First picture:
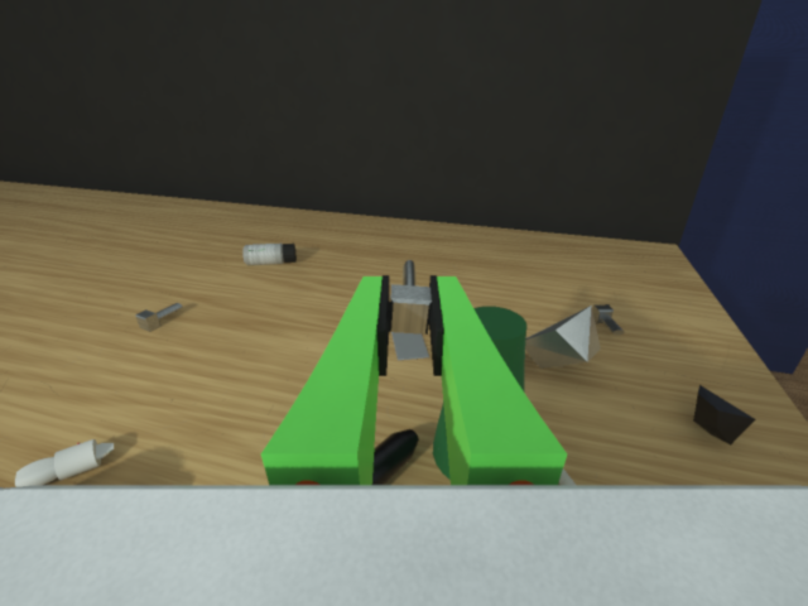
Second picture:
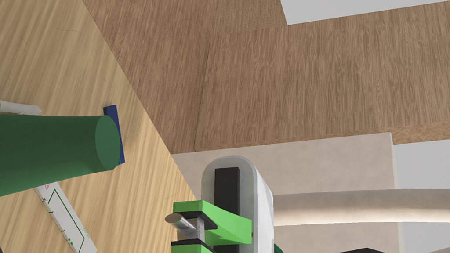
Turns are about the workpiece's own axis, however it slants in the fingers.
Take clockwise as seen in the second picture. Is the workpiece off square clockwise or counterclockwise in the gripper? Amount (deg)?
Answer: counterclockwise, 5°
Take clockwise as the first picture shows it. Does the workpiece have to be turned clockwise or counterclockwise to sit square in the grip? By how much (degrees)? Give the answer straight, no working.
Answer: counterclockwise, 5°
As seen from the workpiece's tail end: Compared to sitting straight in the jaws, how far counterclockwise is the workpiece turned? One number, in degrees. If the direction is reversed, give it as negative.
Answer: -5
